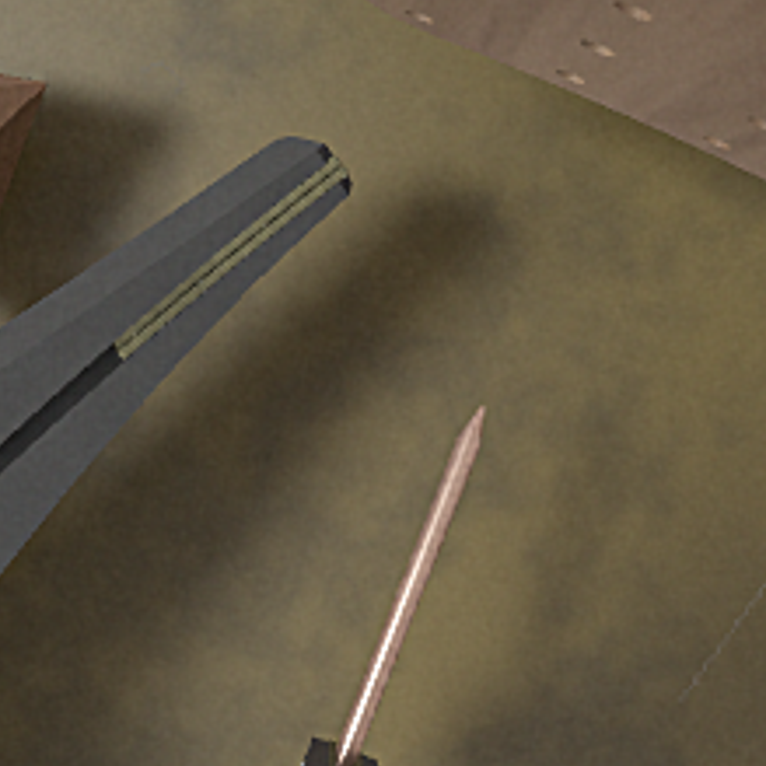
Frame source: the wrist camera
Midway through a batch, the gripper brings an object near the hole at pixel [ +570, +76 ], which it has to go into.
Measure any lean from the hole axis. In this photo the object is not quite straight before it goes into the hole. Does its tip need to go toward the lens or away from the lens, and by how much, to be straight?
Toward the lens, 5°
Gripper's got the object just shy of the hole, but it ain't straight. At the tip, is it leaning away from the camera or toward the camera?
Away
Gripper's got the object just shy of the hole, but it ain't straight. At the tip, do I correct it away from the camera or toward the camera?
Toward
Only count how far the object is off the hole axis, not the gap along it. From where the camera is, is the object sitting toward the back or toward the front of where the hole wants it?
back
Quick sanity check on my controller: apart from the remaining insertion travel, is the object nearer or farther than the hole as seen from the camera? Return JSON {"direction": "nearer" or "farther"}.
{"direction": "farther"}
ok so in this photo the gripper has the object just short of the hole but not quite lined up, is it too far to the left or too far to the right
too far to the right
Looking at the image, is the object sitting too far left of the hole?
No
